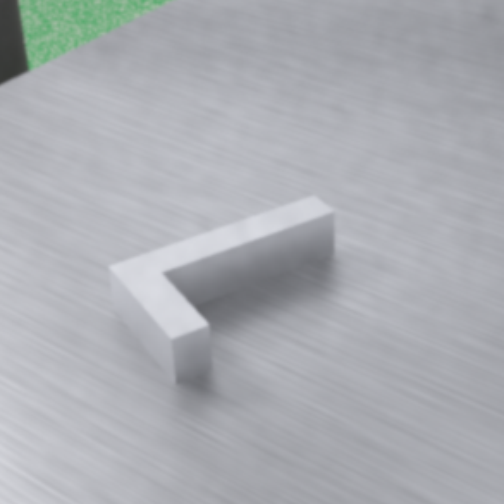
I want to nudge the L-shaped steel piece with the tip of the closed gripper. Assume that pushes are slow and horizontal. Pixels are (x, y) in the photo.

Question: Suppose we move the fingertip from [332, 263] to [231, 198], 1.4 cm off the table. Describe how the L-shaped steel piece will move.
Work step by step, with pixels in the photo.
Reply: In the photo, it goes mostly left.
The center of mass is at [209, 278]. Projected to the push's height, it's at [209, 271].
The push's line passes above the center of mass.
Pushing left, above the center of mass, turns it counterclockwise.
Answer: It slides, and turns counterclockwise by about 45° (seen from above).
